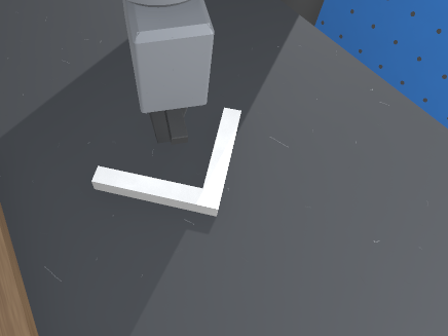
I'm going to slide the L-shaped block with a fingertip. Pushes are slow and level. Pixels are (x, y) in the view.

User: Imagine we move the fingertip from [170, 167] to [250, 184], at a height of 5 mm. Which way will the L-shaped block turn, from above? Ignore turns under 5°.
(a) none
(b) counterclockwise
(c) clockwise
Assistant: a
